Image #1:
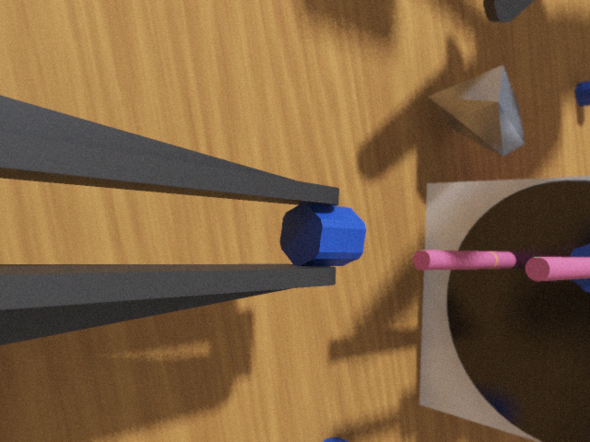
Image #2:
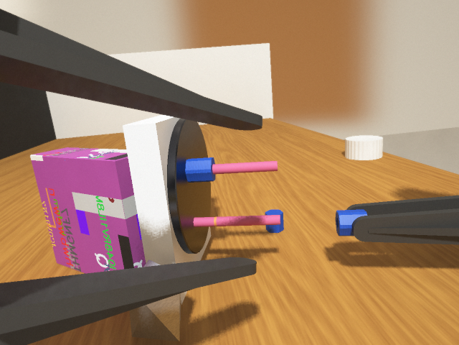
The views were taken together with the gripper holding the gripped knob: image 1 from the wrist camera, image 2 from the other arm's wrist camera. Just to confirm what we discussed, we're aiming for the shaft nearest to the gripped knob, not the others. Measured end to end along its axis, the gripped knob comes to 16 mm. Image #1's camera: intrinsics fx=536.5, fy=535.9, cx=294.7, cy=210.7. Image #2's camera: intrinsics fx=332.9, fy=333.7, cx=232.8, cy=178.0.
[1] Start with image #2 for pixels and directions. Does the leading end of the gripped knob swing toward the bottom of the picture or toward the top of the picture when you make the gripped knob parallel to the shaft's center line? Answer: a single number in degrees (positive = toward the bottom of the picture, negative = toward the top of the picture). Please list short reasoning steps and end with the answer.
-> Leading end at (337, 223)
10 mm back along its center line: (354, 222)
If it were straight, that would be at (354, 222)
The difference has a component of 0.0 px toward the top of the picture
At about 1.72 px/mm, that's 0.0 / 1.72 = 0.0 mm
Its back end leans asin(0.0 / 10) = 0° that way
So: 0
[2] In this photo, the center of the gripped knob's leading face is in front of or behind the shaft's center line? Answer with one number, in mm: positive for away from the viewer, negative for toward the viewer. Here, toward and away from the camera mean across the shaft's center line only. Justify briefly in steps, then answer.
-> Image #2: leading end at (337, 223), shaft at (280, 219)
Image #1: leading end at (344, 236), shaft at (421, 260)
Let g be the gap along the axis, d the offset away from image #2's camera, and s the offset downward in image #2
s ≈ 3.1 mm
In image #2 it looks 33.7 mm out along the axis: 1.0 g + 0.01 d = 33.7
In image #1 it looks -6.0 mm across the axis (down is positive): 0.89 d - 0.45 s = -6.0
Solving: g = 33.8 mm, d = -5.2 mm
So: -5.2
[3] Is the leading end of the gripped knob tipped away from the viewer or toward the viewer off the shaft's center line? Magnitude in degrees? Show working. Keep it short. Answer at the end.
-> If it were straight, the gripped knob would be seen about 99° from end-on
It's seen about 99° from end-on
Its back end leans 99 - 99 = 0°
So: 0°
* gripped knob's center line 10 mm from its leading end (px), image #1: (317, 235)
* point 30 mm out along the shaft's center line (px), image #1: (355, 259)
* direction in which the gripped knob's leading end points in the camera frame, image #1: [0.74, 0.06, 0.67]
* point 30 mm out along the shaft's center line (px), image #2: (329, 218)
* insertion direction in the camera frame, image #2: [-0.99, 0.05, 0.14]
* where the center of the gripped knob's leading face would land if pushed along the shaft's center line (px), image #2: (280, 224)
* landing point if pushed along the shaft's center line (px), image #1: (420, 239)
